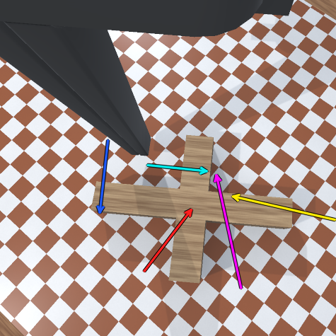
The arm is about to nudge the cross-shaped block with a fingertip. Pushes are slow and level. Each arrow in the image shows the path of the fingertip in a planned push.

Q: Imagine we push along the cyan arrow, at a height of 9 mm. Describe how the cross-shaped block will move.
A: It slides, and turns clockwise by about 20° (seen from above).
